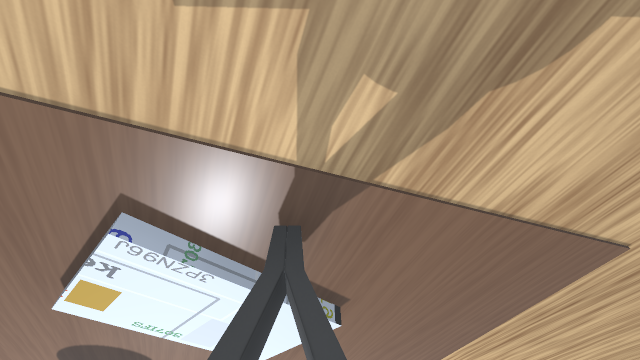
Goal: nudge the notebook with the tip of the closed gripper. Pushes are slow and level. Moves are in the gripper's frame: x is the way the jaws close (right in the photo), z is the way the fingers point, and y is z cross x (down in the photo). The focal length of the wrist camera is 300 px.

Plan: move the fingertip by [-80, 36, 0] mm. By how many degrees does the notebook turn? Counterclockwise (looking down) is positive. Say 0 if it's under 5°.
33

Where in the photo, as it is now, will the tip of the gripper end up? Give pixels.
[143, 280]

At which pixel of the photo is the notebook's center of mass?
[208, 308]
